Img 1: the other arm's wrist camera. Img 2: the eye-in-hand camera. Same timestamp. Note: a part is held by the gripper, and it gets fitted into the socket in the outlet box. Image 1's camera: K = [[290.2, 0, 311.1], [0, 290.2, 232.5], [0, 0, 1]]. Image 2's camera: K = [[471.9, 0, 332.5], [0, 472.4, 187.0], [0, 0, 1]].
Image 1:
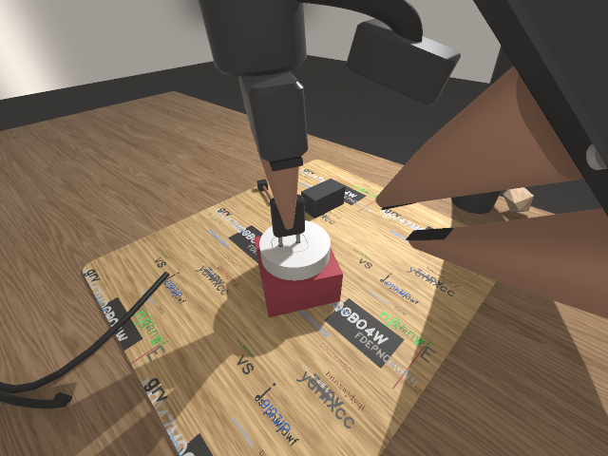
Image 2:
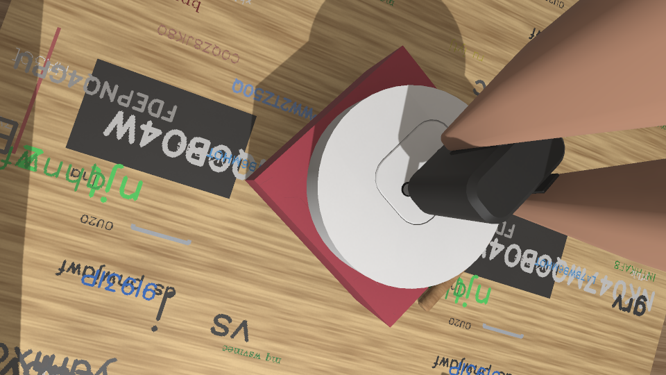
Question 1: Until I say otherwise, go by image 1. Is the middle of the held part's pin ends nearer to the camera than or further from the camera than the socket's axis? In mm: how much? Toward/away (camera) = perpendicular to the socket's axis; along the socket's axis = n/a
0 mm
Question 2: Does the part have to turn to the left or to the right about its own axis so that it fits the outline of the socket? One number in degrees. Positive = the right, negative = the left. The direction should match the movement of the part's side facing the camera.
0
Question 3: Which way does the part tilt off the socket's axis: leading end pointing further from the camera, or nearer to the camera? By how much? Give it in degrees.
0°
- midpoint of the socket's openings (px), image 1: (289, 243)
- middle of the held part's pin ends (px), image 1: (289, 243)
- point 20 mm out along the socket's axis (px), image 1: (288, 229)
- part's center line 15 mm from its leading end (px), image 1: (289, 232)
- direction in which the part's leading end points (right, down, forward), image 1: [-0.01, 0.76, 0.65]
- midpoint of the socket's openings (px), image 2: (425, 172)
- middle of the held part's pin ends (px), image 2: (425, 172)
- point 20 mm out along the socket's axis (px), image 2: (452, 171)
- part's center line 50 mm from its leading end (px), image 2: (506, 169)
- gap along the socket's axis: 0 mm
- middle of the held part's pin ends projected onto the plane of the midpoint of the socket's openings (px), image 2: (425, 172)
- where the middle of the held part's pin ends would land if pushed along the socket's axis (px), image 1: (289, 243)
